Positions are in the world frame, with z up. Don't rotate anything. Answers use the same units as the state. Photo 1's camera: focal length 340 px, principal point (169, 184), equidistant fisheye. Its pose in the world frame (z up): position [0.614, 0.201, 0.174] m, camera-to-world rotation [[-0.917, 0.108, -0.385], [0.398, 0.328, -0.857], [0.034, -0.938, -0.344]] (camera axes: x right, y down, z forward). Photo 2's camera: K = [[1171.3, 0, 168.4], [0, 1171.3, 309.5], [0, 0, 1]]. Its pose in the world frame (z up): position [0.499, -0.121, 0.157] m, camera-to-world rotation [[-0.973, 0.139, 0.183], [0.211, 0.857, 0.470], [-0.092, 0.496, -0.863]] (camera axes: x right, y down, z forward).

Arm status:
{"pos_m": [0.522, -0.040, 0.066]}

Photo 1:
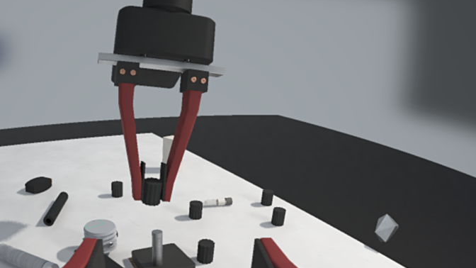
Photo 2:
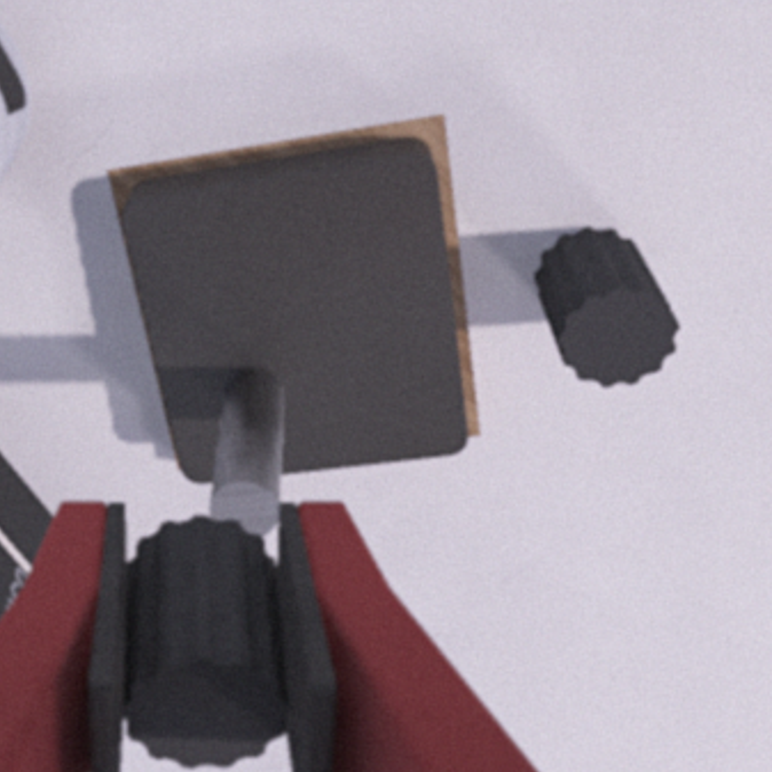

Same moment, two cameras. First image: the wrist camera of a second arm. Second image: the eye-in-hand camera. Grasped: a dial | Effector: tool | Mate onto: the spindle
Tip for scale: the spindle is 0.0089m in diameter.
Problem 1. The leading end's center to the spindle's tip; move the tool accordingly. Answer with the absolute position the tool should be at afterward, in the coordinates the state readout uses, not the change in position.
[0.520, -0.029, 0.044]
